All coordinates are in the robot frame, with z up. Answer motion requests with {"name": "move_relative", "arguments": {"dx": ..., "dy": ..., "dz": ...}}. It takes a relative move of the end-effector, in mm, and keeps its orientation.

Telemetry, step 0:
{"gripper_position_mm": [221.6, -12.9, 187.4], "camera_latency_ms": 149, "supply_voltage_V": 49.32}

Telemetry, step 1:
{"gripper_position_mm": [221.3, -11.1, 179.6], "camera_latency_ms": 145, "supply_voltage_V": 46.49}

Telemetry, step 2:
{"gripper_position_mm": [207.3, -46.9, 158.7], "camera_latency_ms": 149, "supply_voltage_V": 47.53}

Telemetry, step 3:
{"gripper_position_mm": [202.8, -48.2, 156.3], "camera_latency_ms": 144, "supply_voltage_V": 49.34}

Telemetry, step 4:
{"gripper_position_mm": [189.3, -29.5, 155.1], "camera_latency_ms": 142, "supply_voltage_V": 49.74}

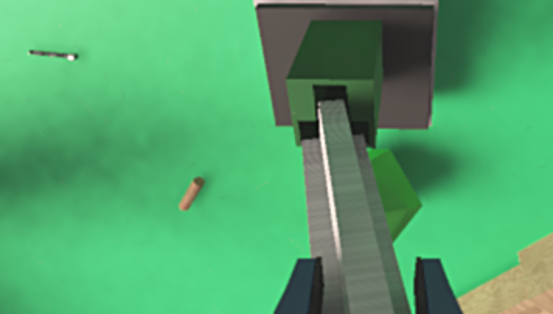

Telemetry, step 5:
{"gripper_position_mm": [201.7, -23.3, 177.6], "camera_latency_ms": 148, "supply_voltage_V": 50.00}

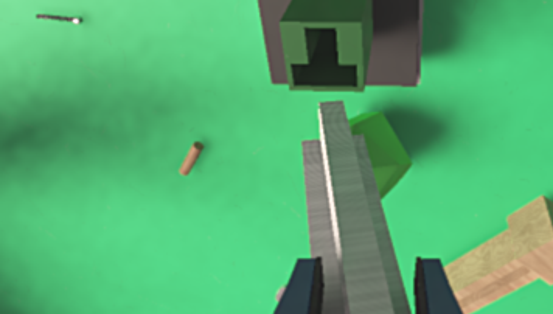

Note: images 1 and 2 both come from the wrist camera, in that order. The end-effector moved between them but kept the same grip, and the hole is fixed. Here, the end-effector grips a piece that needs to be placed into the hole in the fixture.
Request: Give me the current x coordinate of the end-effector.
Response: 201.7
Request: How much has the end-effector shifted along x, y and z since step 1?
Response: [-19.6, -12.2, -2.0]
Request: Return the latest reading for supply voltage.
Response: 50.00 V
